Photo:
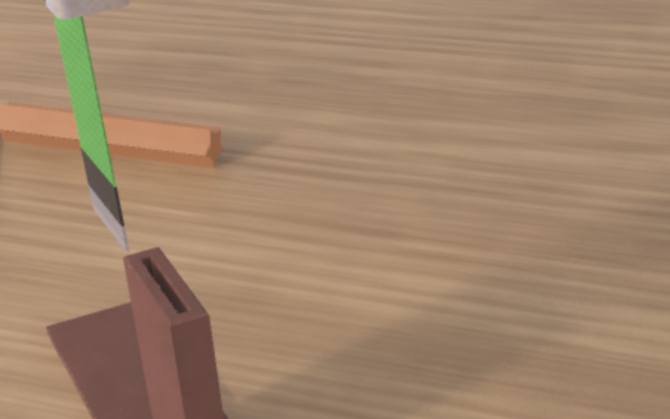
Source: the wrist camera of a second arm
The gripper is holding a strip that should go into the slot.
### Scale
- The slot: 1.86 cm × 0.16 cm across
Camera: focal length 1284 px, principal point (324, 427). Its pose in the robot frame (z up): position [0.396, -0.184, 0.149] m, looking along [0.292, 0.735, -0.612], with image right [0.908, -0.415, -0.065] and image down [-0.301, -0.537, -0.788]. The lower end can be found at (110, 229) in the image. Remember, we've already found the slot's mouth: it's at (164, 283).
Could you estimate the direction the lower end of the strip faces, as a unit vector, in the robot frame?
[0.00, -0.07, -1.00]
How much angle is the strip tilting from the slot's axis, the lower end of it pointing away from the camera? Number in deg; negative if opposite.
-3.7
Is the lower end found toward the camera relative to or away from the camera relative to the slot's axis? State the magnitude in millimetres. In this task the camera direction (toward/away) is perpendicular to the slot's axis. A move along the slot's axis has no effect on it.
toward, 2 mm
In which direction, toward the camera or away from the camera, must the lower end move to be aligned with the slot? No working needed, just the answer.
away
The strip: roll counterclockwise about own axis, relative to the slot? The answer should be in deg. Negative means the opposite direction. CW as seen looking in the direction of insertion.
0.0
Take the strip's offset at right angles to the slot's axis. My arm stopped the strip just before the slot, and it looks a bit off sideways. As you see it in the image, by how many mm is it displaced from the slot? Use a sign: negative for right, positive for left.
+6 mm
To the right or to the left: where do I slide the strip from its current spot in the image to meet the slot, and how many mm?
To the right, 6 mm
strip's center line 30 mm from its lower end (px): (69, 27)
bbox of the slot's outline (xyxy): [140, 255, 189, 312]
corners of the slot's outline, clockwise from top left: (140, 257), (149, 255), (189, 309), (179, 312)
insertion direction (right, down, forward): [0.06, 0.79, 0.61]
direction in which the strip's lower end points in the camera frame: [0.09, 0.82, 0.56]
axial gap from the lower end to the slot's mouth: 11 mm
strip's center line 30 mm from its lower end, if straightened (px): (73, 31)
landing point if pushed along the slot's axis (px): (123, 294)
